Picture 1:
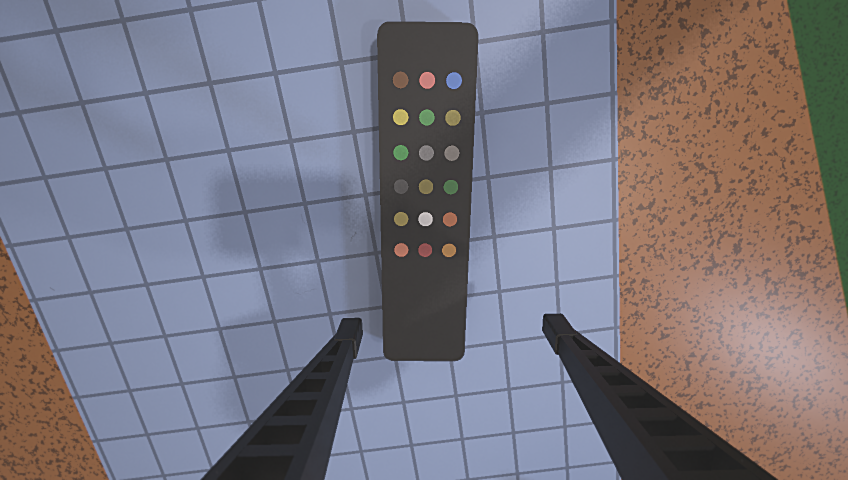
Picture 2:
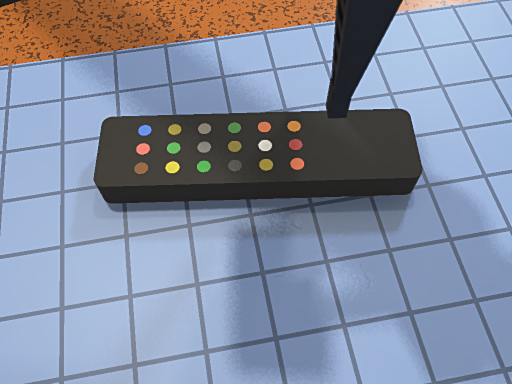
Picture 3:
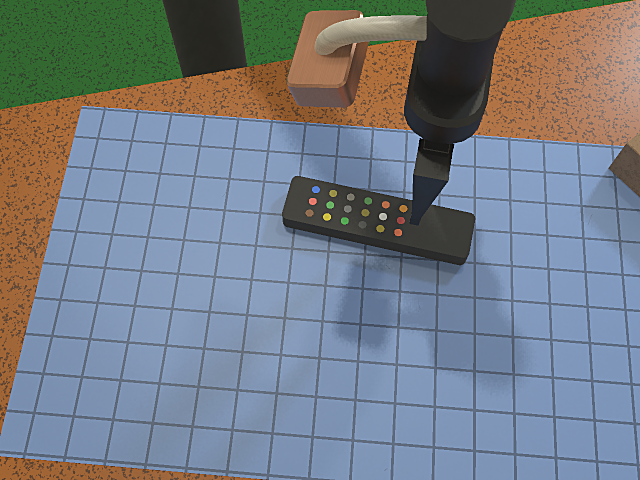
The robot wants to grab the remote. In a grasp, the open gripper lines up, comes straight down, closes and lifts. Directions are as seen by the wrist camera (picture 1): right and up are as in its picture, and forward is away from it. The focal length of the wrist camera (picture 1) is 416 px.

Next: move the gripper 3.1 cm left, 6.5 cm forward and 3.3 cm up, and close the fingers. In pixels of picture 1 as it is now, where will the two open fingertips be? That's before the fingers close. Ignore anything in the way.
(322, 238) and (448, 235)

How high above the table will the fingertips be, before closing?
0.7 cm

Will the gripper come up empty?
Yes.
